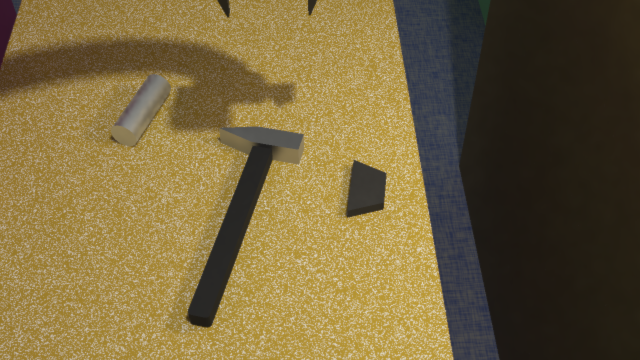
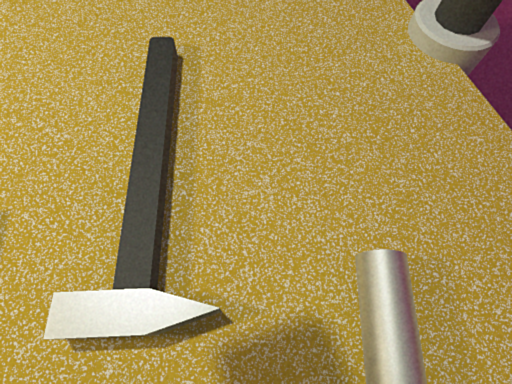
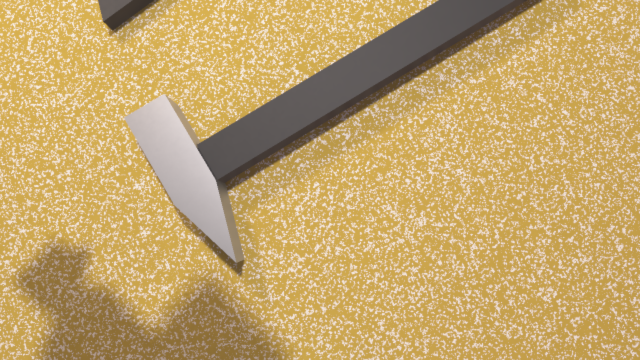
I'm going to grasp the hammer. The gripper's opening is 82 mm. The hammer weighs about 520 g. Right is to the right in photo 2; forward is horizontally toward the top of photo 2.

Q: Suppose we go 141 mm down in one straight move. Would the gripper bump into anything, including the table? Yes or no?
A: No
